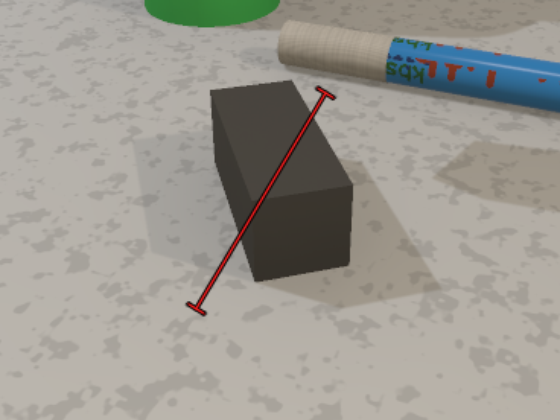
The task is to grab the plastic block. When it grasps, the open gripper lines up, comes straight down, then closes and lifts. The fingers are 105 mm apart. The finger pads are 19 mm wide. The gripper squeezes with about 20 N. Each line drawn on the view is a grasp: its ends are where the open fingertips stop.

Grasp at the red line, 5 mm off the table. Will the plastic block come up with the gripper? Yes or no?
Yes
